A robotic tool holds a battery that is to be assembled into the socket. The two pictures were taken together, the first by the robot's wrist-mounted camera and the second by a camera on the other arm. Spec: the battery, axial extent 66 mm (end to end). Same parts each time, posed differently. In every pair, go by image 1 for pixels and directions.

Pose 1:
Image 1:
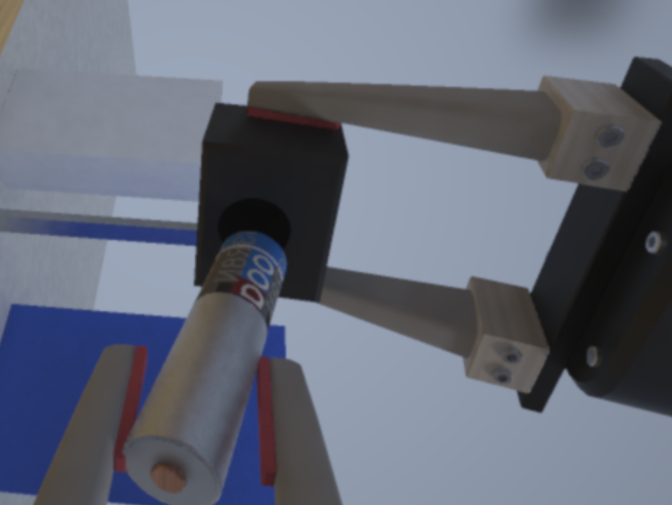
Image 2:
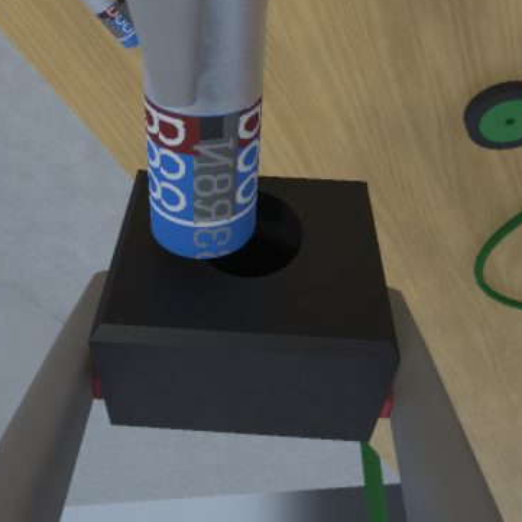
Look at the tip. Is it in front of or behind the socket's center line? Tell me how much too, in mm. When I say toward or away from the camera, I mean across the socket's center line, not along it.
behind, 8.0 mm
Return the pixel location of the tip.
(253, 259)

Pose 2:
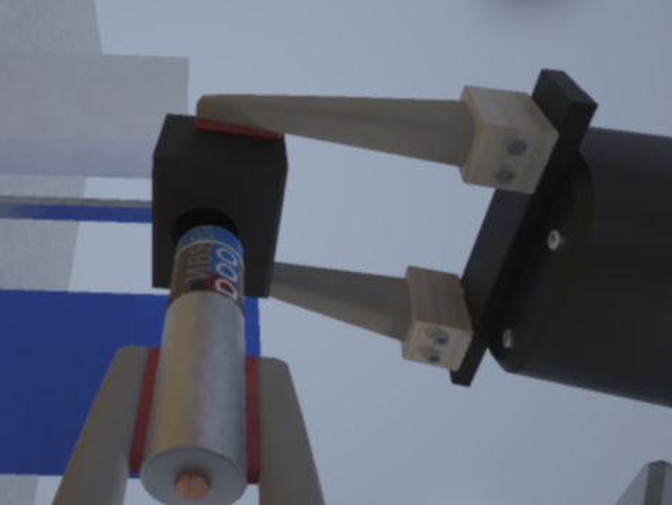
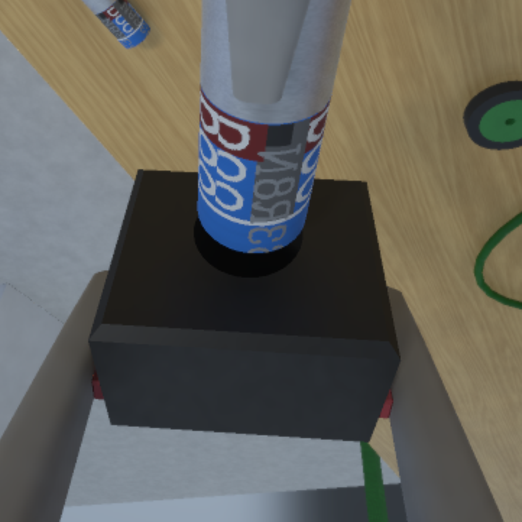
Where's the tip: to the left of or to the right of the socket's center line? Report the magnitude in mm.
right, 1.9 mm
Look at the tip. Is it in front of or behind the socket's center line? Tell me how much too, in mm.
in front, 0.5 mm
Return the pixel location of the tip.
(209, 252)

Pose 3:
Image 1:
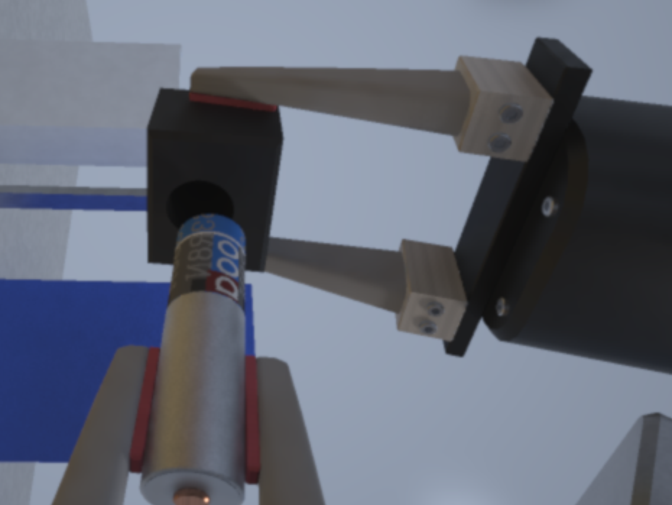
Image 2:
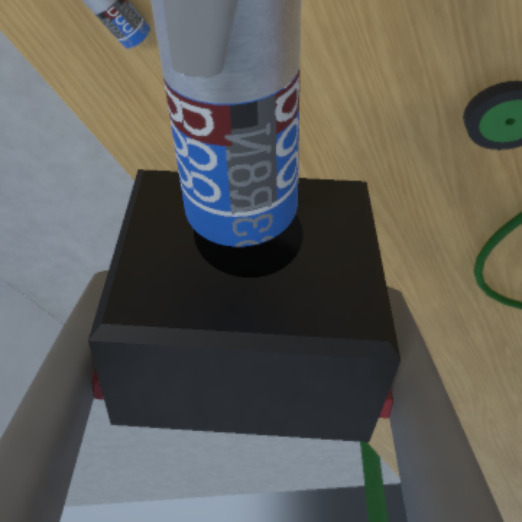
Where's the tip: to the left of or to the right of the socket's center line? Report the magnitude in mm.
right, 3.9 mm
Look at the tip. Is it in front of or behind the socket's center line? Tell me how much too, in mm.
behind, 1.3 mm
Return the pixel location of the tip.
(211, 239)

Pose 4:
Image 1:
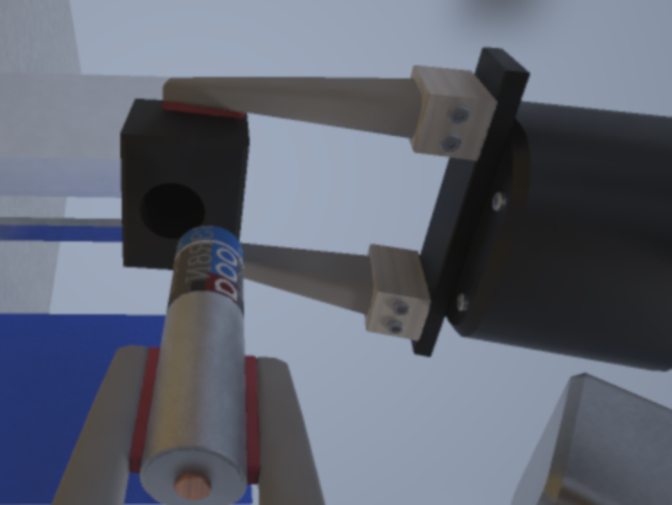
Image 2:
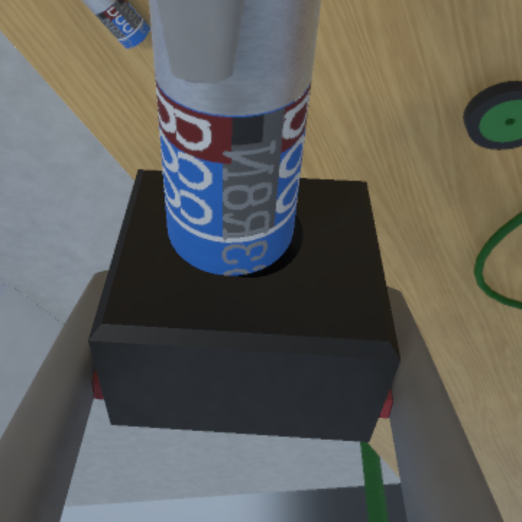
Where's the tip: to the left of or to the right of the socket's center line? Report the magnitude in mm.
right, 11.9 mm
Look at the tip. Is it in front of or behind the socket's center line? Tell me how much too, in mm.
behind, 2.1 mm
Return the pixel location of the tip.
(209, 252)

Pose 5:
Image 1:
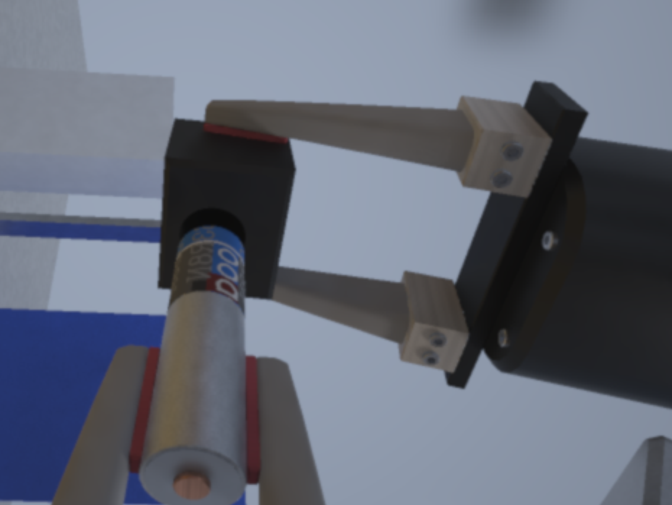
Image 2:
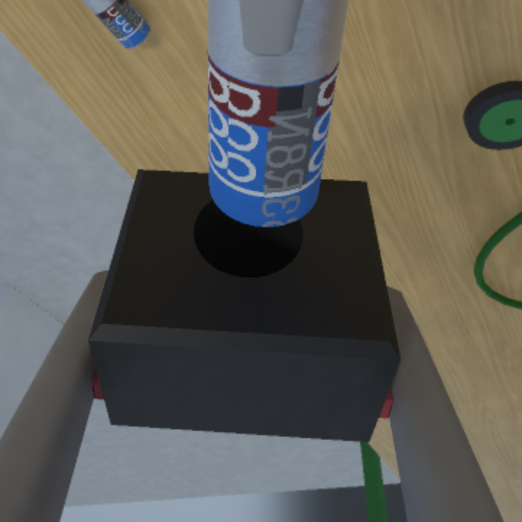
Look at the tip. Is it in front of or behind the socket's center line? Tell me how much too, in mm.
in front, 2.2 mm
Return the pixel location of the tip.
(211, 253)

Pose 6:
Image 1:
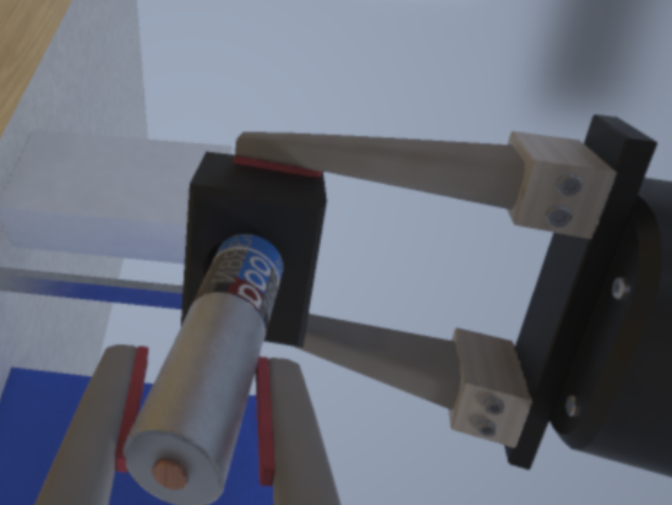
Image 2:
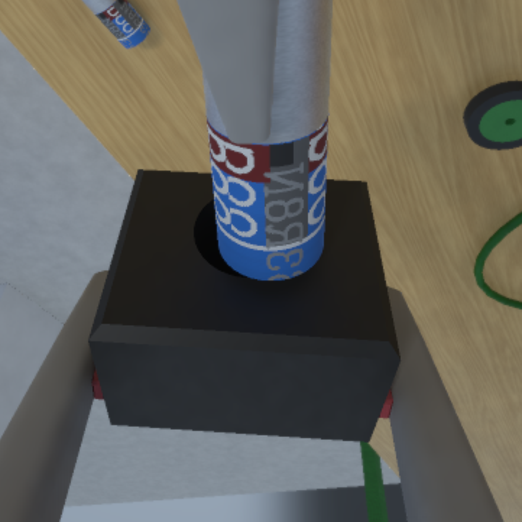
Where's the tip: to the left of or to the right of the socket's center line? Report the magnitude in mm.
right, 2.7 mm
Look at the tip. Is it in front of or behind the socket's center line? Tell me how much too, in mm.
in front, 4.2 mm
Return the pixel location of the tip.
(249, 262)
